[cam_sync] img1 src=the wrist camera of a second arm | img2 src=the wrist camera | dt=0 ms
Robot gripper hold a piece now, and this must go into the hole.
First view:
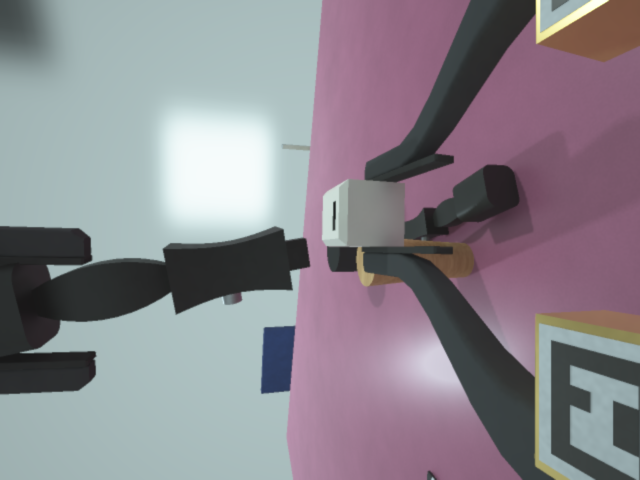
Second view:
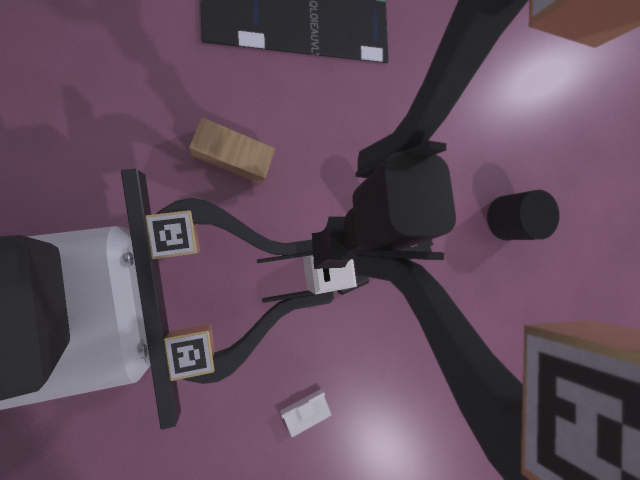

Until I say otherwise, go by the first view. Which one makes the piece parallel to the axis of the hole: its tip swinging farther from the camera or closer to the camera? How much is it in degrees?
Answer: closer, 1°

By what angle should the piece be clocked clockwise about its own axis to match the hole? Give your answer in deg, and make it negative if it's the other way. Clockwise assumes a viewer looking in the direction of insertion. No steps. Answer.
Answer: -7

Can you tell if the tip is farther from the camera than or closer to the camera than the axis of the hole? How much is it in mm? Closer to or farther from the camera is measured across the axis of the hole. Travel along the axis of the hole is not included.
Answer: closer, 2.1 mm
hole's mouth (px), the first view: [334, 215]
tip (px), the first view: [307, 251]
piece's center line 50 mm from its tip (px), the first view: [63, 296]
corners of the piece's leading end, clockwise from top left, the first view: [304, 237], [306, 237], [310, 267], [308, 265]
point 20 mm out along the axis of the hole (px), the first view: [250, 212]
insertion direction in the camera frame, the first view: [0.97, 0.03, 0.25]
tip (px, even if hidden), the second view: [324, 252]
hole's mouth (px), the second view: [326, 273]
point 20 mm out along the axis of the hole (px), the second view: [343, 278]
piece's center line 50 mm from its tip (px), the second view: [374, 221]
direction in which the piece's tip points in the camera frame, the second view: [-0.24, 0.19, 0.95]
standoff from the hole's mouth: 6.9 mm
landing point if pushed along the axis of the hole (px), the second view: [319, 252]
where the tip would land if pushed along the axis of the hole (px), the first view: [335, 252]

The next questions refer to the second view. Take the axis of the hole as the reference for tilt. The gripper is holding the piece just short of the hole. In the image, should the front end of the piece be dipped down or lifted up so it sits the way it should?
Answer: up

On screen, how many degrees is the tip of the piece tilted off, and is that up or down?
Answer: 10°, down
